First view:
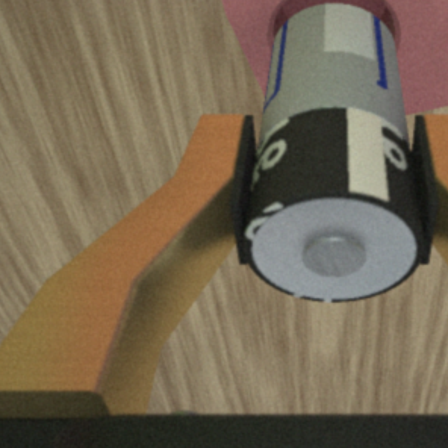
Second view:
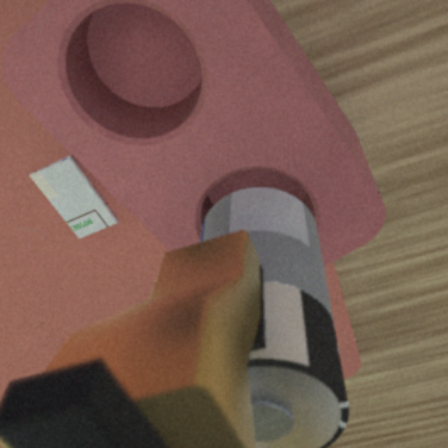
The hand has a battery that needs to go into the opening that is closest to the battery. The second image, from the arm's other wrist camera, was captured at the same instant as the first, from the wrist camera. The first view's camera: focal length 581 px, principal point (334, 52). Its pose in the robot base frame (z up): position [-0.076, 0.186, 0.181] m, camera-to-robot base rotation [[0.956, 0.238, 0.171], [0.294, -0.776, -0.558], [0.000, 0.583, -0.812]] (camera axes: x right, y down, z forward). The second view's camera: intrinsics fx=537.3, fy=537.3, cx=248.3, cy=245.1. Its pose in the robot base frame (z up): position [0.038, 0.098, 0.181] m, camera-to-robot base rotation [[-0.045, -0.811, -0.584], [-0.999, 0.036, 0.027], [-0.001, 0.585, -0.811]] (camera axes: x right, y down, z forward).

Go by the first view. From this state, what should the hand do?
It's lined up and straight, so guide it straight in.
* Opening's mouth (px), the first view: (334, 38)
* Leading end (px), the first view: (334, 55)
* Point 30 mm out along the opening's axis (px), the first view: (334, 110)
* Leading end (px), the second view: (259, 237)
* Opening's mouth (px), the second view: (257, 222)
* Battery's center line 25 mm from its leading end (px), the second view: (260, 295)
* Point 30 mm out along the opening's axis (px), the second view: (259, 288)
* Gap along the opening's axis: 8 mm
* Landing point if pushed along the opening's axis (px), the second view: (258, 222)
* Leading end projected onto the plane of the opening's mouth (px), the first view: (334, 39)
